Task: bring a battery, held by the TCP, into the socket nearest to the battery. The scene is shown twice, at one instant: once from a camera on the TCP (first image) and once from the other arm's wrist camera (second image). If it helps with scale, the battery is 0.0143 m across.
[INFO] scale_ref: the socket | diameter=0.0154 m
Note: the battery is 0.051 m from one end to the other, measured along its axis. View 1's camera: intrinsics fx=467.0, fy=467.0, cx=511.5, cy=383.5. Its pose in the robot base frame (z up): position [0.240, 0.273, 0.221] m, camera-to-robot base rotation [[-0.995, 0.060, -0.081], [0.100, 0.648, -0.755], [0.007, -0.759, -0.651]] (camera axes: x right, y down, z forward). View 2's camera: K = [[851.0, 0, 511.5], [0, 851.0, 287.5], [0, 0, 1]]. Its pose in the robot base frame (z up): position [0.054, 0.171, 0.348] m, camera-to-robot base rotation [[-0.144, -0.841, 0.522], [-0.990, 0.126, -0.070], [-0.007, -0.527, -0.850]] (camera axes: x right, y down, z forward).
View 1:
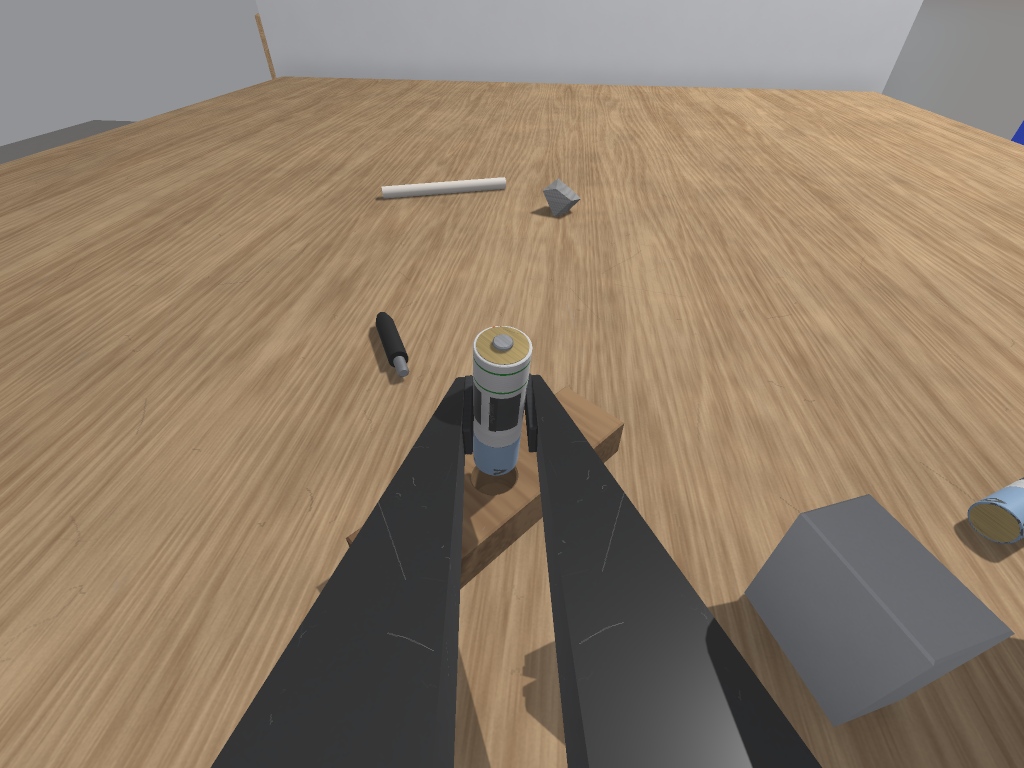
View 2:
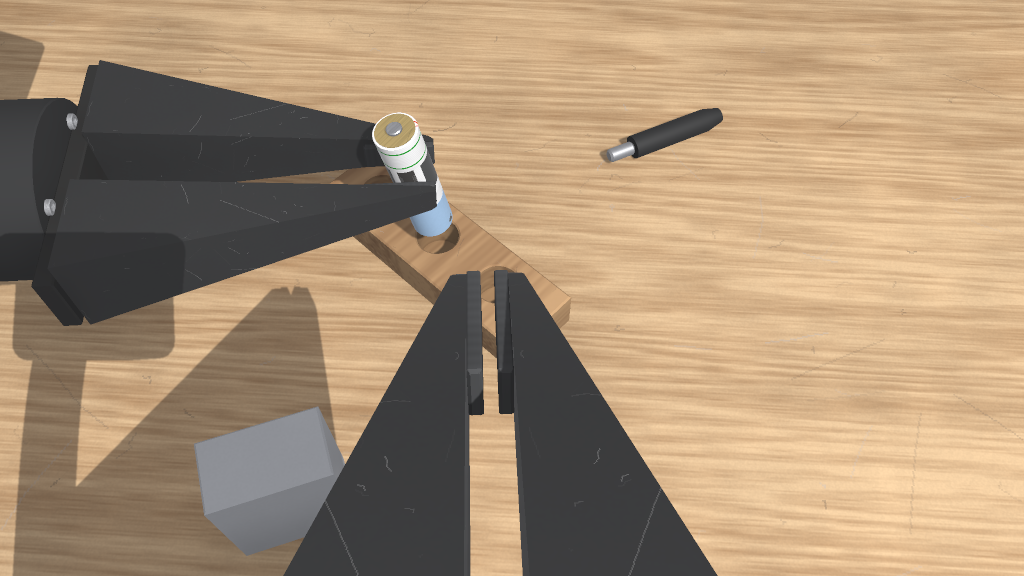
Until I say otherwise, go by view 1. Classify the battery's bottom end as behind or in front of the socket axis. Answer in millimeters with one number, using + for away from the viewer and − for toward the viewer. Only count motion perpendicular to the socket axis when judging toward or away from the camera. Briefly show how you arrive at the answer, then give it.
View 1: tip at (495, 456), socket at (493, 474)
View 2: tip at (433, 219), socket at (437, 235)
Let g be the gap along the axis, d the offset away from view 1's camera, and s the offset to the right in view 1
s ≈ 0.7 mm
In view 1 it looks 5.8 mm out along the axis: 0.62 g + 0.78 d = 5.8
In view 2 it looks -0.8 mm across the axis (right is positive): 1.0 d - 0.07 s = -0.8
Solving: g = 10.3 mm, d = -0.8 mm
So: -0.8
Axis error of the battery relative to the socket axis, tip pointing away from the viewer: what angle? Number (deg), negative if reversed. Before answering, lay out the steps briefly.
If it were straight, the battery would be seen about 41° from end-on
It's seen about 32° from end-on
Its top leans 41 - 32 = 9° toward the viewer, so its tip points away from the viewer
So: 9
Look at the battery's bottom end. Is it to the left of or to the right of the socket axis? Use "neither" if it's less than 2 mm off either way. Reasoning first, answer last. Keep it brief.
Tip at (495, 456), socket at (493, 474)
Gap along the axis ≈ 10.4 mm
Pushed straight in, it lands at (496, 476)
Its miss has a component of 2.1 px to the right
Scale that way ≈ 2.98 px/mm
Offset = 2.1 / 2.98 = 0.7 mm
So: neither
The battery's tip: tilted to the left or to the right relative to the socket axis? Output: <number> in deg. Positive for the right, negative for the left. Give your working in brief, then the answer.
Tip at (495, 456)
50 mm back along its center line: (502, 344)
If it were straight, that would be at (492, 325)
The difference has a component of 9.6 px to the right
At about 4.07 px/mm, that's 9.6 / 4.07 = 2.4 mm
Its top leans asin(2.4 / 50) = 3° that way, so its tip points to the left
So: -3
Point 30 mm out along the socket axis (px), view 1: (492, 410)
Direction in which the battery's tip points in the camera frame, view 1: [-0.06, 0.65, 0.75]
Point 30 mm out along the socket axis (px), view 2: (430, 182)
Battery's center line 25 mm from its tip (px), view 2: (415, 178)
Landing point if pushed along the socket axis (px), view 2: (435, 236)
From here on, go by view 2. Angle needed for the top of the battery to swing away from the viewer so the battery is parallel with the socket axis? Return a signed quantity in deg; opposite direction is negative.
2
